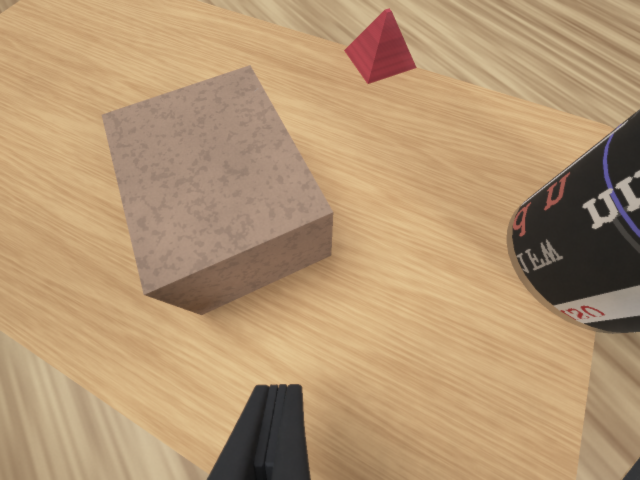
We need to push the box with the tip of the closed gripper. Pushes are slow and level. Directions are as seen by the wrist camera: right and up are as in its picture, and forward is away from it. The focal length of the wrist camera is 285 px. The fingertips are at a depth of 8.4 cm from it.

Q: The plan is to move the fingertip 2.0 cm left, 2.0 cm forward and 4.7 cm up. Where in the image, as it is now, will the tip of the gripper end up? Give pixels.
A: (233, 236)

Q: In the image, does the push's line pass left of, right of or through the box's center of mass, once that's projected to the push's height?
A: Through it

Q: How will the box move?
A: It slides along with almost no turn.

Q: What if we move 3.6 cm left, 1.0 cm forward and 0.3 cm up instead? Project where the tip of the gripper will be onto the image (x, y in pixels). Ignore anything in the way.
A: (173, 369)

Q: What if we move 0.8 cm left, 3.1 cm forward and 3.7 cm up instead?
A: (270, 262)

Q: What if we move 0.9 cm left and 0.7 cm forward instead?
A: (254, 383)

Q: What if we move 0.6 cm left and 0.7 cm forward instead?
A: (264, 382)

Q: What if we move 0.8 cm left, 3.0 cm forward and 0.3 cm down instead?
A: (269, 361)

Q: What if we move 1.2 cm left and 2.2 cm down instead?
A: (239, 469)
